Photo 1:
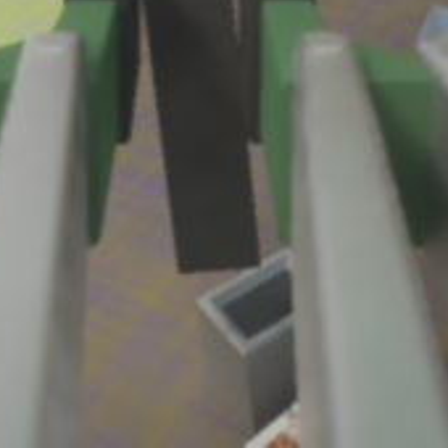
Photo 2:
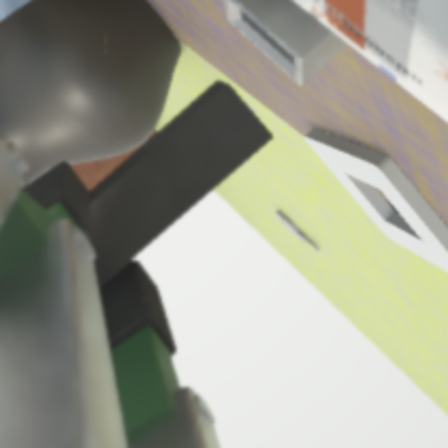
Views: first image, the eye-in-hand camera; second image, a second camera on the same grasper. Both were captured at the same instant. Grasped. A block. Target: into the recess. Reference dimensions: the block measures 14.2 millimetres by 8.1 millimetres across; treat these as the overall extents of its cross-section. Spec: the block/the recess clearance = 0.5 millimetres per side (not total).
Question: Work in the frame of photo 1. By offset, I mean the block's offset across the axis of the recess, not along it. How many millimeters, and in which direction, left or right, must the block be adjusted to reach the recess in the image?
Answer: 8 mm, right

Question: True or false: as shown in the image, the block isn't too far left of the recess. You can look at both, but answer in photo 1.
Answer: False

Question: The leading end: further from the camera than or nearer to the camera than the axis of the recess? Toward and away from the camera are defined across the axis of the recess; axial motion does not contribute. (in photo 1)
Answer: Nearer

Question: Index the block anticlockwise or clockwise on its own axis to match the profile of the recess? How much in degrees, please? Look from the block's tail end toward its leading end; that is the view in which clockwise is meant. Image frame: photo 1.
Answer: Anticlockwise, 33 degrees

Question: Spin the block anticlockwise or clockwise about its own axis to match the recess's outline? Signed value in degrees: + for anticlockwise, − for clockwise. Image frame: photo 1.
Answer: 33

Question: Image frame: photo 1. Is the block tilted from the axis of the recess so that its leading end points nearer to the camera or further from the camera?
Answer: Nearer

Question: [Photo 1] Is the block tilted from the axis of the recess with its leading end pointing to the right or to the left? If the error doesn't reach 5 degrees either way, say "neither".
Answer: neither

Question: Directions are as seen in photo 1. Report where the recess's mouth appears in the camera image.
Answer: (268, 295)

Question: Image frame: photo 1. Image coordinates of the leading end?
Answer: (219, 256)

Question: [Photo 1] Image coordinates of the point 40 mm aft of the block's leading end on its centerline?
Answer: (194, 45)

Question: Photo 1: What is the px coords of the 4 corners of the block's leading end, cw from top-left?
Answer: (182, 246), (256, 240), (258, 267), (181, 274)

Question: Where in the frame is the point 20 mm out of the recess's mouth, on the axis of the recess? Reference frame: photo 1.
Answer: (257, 200)

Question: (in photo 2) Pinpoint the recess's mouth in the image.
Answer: (260, 38)

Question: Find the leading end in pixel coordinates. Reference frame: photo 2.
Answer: (246, 106)

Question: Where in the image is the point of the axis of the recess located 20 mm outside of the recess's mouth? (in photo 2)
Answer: (185, 105)

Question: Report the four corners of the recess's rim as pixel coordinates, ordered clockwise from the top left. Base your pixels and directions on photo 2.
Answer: (232, 4), (288, 54), (288, 71), (235, 23)

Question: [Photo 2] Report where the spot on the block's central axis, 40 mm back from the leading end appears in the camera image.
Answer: (93, 239)

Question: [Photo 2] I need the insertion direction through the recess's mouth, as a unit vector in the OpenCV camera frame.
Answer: [0.74, -0.67, -0.02]

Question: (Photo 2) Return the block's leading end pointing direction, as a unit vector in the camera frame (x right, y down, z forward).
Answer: [0.75, -0.66, -0.06]

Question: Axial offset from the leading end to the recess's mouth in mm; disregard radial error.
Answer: 11 mm

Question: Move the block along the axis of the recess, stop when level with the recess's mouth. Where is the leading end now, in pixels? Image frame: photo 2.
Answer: (290, 67)

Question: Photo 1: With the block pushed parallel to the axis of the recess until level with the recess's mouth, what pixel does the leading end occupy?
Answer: (226, 310)
